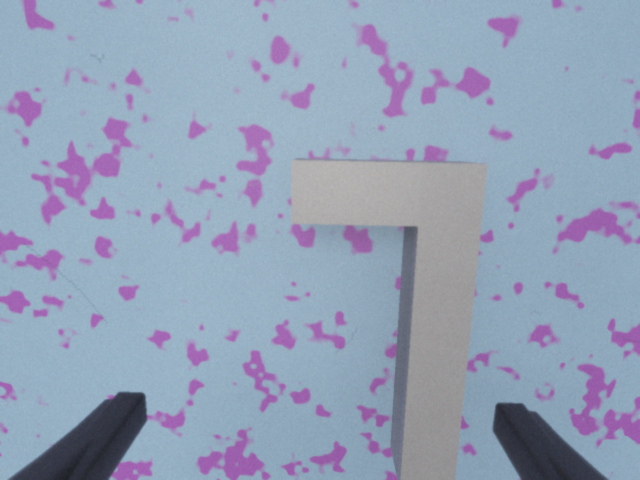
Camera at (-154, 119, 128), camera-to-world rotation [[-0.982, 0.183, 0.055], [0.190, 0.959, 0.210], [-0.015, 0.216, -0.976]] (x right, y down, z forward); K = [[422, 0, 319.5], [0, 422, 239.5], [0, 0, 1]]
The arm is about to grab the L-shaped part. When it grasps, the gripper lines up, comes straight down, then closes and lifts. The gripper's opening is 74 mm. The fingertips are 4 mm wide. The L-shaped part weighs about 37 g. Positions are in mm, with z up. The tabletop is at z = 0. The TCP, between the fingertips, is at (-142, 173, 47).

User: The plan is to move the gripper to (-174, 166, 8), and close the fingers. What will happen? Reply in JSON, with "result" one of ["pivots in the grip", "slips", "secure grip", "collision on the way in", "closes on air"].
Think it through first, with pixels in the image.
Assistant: Open fingertips: (297, 287) and (547, 294)
Their height above the table: 8 mm
Way in: clear.
The fingers overlap it by 11 mm from their tips.
Width at the pads: 15 mm
Once gripped, the pads press on it head-on.
Weight: about 37 g
Center of mass: (412, 294), 6 mm horizontally from the middle of where it's gripped
The pads can hold that.
Answer: {"result": "secure grip"}
